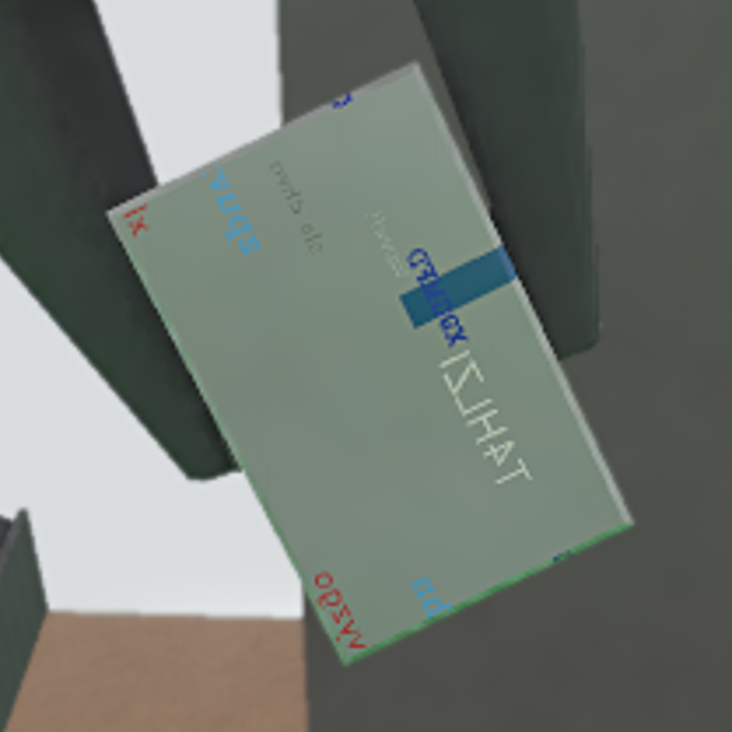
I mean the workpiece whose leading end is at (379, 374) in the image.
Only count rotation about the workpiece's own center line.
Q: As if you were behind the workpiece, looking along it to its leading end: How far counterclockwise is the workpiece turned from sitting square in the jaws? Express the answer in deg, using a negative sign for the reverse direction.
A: -5

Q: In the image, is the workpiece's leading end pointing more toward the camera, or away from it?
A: Toward

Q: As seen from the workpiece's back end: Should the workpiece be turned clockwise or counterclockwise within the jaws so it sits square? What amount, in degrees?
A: Counterclockwise, 5°

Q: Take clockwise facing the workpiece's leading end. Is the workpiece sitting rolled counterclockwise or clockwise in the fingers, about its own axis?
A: Counterclockwise

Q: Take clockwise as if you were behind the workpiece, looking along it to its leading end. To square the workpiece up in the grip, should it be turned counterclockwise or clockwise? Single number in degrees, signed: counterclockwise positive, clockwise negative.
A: 5
